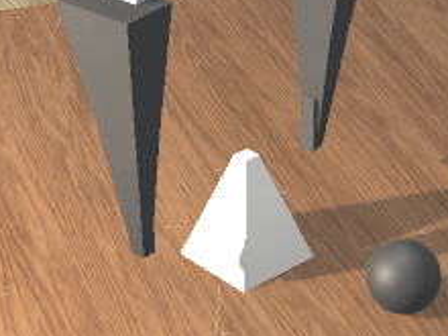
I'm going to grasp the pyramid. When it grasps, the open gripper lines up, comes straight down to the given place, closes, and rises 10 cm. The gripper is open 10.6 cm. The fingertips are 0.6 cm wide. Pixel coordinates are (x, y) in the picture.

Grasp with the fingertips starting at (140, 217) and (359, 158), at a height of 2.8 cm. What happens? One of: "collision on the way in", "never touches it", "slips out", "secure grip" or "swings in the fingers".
secure grip
